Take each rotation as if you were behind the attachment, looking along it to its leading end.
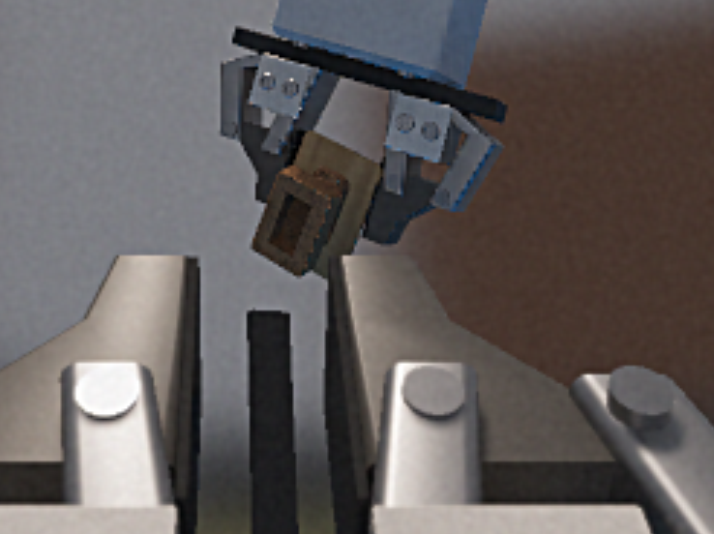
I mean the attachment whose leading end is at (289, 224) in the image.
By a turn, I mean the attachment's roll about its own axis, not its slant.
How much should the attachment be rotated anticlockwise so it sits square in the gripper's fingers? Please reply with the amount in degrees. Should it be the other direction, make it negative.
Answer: -9.6
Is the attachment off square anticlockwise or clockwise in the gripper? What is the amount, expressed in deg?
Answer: 9.6° anticlockwise
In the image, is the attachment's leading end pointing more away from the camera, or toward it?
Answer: Toward
